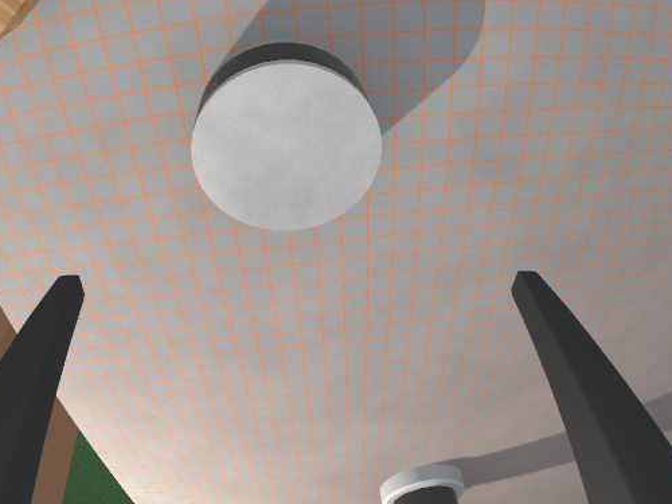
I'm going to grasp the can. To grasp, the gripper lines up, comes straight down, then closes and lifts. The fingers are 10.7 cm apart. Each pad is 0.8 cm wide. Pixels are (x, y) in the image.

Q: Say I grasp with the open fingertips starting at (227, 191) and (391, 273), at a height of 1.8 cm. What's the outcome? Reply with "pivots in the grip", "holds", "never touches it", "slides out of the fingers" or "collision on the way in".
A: collision on the way in
